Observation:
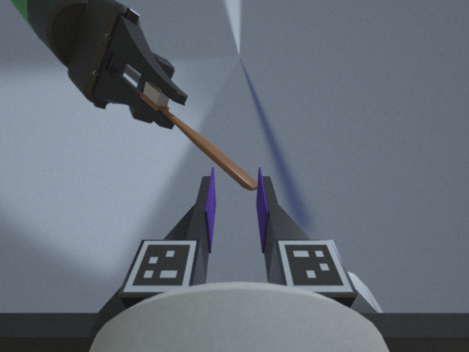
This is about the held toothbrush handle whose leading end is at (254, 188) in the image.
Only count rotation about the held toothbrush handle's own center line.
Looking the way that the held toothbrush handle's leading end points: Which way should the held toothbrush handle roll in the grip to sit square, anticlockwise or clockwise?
anticlockwise
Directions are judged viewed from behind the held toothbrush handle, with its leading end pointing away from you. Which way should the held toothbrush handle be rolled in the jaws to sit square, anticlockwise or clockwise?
anticlockwise
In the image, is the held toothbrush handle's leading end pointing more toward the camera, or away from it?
toward
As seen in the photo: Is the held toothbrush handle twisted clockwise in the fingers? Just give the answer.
no
